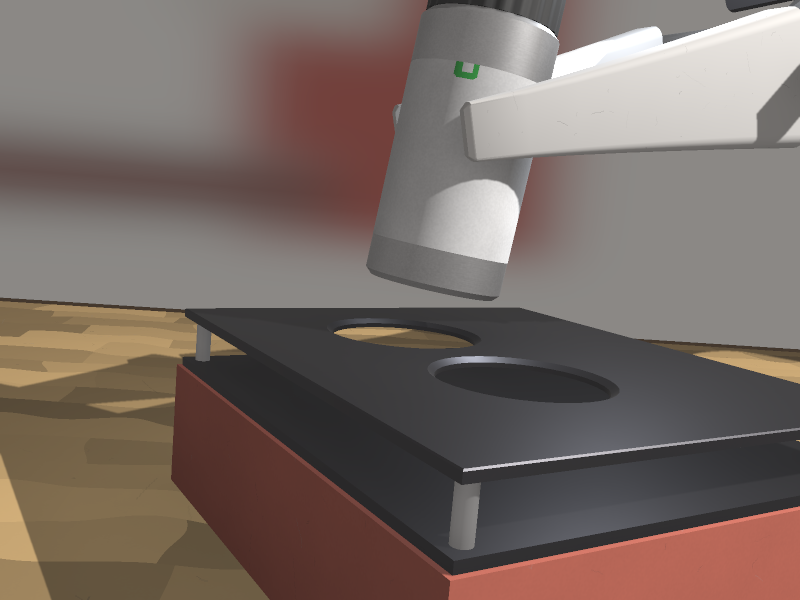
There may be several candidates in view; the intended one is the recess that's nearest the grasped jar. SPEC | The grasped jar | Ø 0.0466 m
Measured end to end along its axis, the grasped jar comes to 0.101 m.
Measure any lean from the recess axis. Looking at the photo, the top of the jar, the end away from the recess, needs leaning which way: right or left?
left

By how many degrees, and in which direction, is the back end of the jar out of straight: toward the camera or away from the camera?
2°, away from the camera

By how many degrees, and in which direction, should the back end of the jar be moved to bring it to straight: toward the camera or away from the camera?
2°, toward the camera

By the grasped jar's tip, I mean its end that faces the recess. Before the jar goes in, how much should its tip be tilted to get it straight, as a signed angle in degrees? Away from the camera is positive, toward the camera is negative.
+2°

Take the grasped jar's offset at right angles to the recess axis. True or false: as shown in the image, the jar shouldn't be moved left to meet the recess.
False

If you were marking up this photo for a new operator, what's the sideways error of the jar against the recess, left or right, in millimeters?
Right, 8 mm
